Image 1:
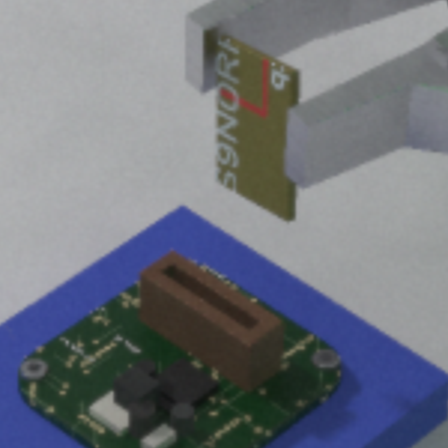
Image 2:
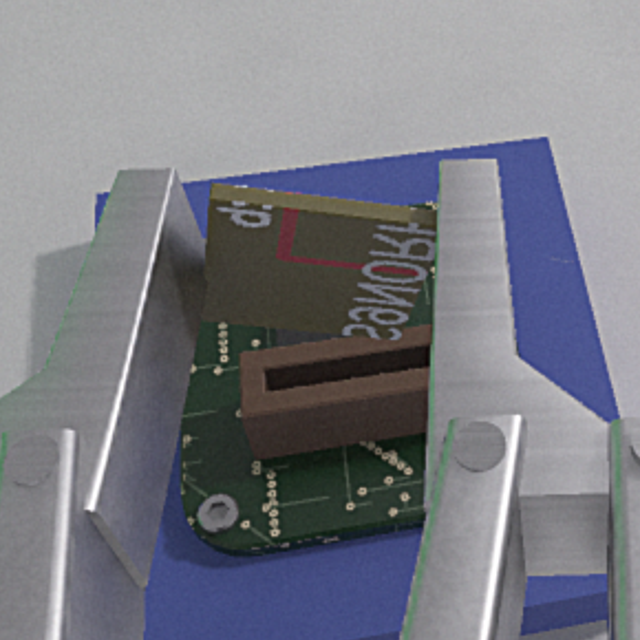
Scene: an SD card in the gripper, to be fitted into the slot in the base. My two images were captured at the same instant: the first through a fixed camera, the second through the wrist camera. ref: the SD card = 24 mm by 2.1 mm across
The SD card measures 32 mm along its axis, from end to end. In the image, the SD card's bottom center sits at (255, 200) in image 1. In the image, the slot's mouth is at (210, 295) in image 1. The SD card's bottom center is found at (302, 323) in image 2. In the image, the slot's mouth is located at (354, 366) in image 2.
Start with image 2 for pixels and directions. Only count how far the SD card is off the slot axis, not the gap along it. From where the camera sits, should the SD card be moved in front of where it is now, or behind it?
behind
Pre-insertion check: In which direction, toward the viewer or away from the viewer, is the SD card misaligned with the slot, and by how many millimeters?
Toward the viewer, 6.6 mm
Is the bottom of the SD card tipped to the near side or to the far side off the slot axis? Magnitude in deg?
11° to the far side
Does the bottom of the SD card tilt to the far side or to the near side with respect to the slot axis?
far side
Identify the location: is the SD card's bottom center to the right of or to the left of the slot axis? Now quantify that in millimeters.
5.5 mm left
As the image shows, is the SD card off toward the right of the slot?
No
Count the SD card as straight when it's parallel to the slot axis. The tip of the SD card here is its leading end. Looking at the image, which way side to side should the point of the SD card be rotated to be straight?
Right
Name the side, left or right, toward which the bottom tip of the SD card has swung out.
left
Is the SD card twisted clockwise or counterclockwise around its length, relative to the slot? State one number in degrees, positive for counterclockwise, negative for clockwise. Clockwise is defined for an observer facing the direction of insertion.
-10
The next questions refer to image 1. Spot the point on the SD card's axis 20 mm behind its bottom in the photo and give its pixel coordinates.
(256, 109)
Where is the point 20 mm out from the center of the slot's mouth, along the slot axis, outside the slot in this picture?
(212, 223)
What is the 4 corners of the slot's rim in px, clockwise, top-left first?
(161, 271), (173, 263), (261, 320), (249, 329)
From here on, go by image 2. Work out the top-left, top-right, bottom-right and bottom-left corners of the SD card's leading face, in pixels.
(203, 305), (399, 325), (398, 341), (201, 321)
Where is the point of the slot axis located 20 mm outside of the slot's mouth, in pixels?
(341, 290)
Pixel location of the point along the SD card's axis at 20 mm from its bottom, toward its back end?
(319, 255)
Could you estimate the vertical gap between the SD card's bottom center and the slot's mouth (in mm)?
24.7
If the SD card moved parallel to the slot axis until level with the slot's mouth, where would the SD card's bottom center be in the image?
(323, 415)
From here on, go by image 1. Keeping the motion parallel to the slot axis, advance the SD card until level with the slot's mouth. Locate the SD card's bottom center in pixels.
(251, 291)
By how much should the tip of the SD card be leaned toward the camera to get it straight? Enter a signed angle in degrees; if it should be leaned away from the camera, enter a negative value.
-15°
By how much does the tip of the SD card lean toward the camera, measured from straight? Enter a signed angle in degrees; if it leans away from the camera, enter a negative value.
15°
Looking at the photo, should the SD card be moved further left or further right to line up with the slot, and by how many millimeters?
Further left, 8.4 mm
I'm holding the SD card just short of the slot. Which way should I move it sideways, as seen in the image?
Left.
